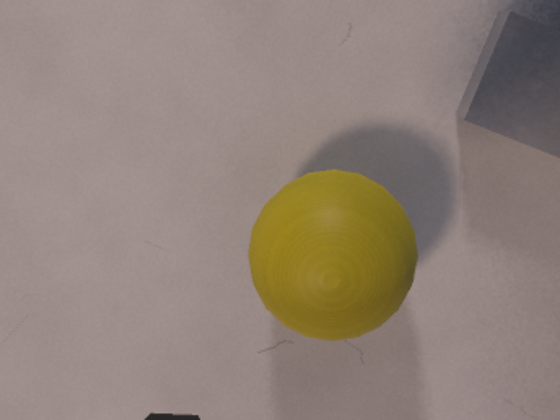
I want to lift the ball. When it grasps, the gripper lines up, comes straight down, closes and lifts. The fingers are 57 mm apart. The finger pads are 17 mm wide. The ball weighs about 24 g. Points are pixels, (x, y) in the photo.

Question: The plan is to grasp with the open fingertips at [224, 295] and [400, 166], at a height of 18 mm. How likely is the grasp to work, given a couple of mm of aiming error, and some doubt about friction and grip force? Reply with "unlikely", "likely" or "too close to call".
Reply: likely
